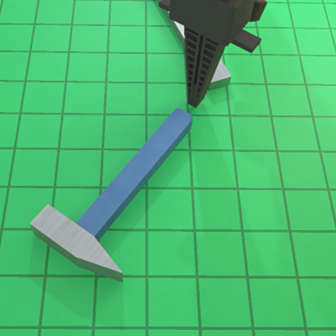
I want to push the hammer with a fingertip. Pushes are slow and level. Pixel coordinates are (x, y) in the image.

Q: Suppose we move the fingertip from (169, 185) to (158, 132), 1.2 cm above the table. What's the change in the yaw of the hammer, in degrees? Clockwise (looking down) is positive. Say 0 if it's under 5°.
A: -12
